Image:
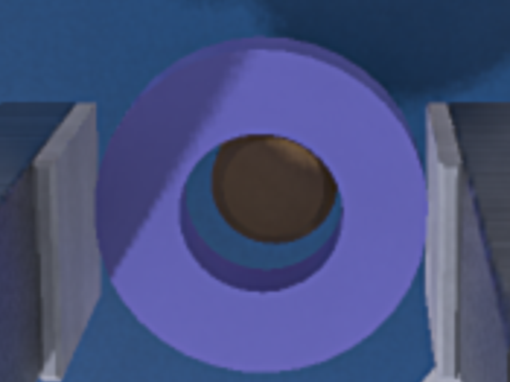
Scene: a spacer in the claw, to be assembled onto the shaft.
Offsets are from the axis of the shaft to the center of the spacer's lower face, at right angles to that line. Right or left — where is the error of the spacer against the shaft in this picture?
Left

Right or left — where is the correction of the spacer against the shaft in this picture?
Right

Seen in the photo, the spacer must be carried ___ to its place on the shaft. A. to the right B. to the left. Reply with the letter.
A
